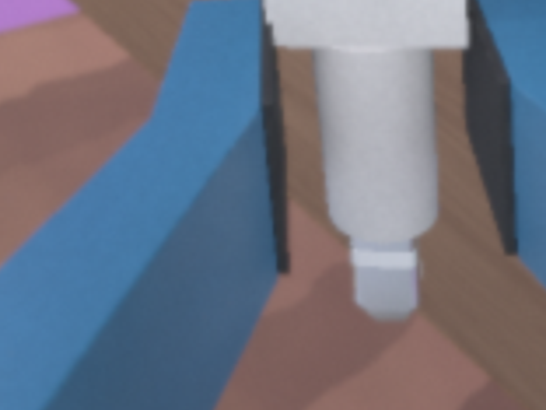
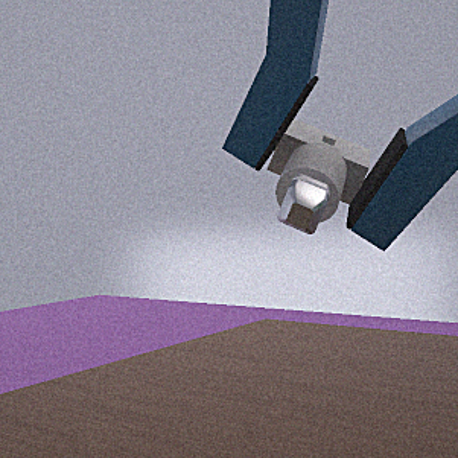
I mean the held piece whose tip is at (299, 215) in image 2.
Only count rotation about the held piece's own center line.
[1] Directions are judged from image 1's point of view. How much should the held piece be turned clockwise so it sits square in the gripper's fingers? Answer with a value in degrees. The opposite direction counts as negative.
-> -10
